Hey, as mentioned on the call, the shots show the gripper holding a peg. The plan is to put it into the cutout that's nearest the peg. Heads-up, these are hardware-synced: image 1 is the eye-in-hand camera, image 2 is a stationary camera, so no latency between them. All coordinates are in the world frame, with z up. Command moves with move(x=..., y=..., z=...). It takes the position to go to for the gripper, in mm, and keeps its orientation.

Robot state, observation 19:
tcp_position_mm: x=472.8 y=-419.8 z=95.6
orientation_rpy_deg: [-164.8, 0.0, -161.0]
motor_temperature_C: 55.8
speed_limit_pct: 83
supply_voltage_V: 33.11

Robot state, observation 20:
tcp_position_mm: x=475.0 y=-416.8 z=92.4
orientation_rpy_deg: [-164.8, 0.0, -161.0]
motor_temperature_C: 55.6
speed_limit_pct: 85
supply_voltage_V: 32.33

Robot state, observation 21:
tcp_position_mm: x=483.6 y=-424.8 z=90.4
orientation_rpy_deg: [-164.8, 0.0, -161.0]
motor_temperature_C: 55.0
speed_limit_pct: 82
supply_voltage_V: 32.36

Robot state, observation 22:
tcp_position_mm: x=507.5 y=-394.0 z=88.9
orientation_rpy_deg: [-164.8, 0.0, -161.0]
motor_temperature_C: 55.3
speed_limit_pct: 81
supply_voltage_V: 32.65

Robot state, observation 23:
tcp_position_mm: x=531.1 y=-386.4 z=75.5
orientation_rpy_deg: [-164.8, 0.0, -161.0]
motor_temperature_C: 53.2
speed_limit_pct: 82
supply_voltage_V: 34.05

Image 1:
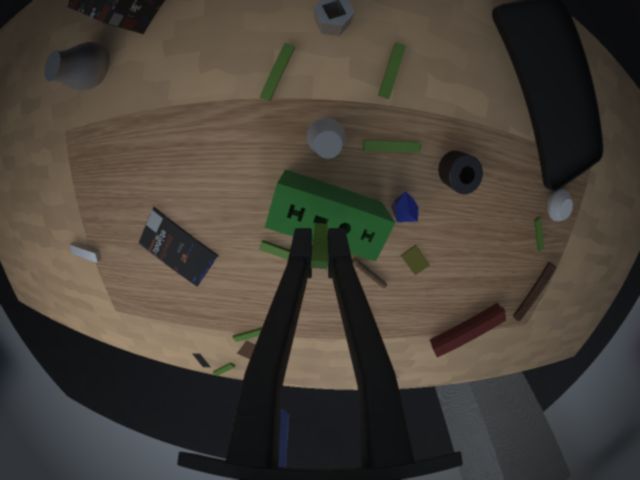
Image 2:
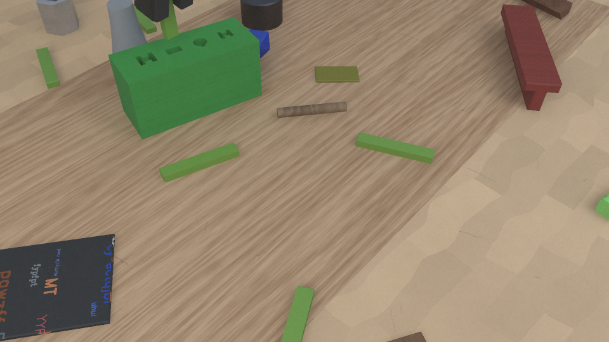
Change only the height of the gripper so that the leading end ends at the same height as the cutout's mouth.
move(x=531.1, y=-386.4, z=65.7)

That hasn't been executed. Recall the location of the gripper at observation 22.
x=507.5 y=-394.0 z=88.9
